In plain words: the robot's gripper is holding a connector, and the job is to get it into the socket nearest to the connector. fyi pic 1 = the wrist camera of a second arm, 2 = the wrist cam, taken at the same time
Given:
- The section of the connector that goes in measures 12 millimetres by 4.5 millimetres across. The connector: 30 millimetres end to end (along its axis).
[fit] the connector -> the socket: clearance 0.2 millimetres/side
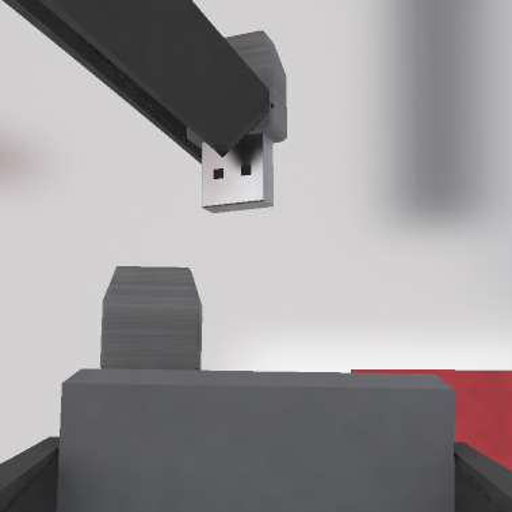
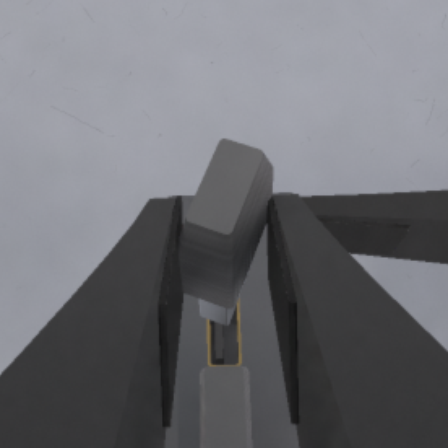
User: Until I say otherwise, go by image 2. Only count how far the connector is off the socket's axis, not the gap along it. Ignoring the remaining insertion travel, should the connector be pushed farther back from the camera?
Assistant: Yes.

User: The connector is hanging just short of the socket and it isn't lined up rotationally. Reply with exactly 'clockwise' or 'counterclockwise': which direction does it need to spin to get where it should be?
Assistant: counterclockwise

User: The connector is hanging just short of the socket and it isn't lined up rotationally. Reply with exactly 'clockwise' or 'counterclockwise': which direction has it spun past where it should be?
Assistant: clockwise

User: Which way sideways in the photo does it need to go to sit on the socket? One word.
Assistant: left

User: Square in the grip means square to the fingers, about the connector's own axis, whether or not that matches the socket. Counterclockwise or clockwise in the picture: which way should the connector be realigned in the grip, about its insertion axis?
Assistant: counterclockwise

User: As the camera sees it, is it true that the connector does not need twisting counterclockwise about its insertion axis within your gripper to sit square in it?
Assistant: No

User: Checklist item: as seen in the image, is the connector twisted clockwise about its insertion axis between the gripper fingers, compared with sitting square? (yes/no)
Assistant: Yes
